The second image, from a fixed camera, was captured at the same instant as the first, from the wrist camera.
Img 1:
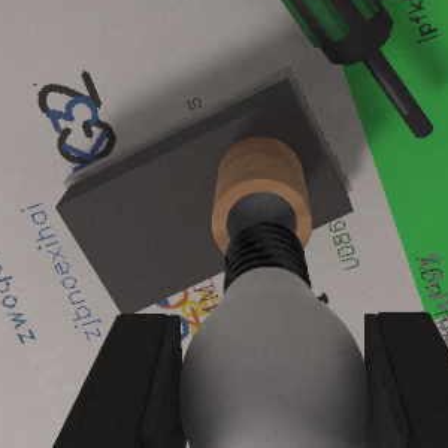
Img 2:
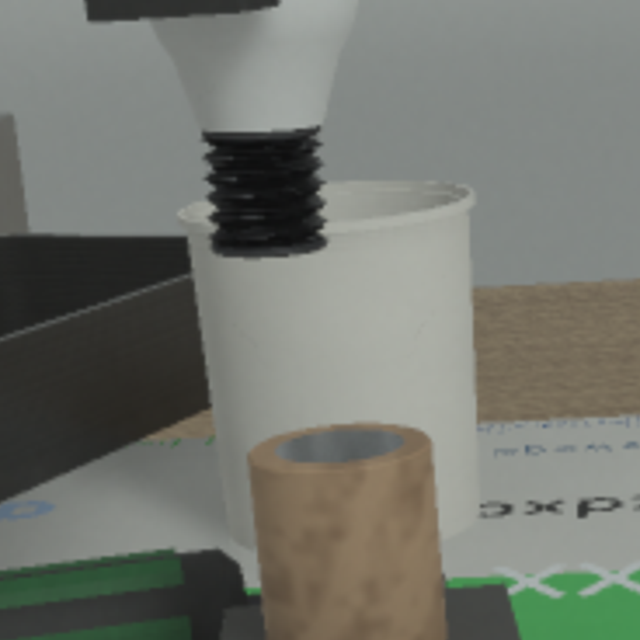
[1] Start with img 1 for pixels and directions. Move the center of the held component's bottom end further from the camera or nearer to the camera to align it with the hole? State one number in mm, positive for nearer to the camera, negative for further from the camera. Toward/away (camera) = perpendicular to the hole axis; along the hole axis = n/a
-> -8.3

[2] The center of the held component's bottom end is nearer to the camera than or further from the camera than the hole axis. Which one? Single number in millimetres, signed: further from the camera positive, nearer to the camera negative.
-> -8.3
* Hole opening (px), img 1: (261, 224)
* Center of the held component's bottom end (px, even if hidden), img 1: (264, 255)
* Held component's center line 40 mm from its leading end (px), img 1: (275, 414)
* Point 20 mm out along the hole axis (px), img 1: (263, 269)
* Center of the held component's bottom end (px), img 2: (269, 249)
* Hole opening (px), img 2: (339, 445)
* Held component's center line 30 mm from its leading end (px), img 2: (254, 28)
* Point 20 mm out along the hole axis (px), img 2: (327, 306)
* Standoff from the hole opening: 28.0 mm
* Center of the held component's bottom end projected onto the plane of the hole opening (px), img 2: (288, 443)
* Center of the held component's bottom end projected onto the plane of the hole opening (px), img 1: (262, 195)
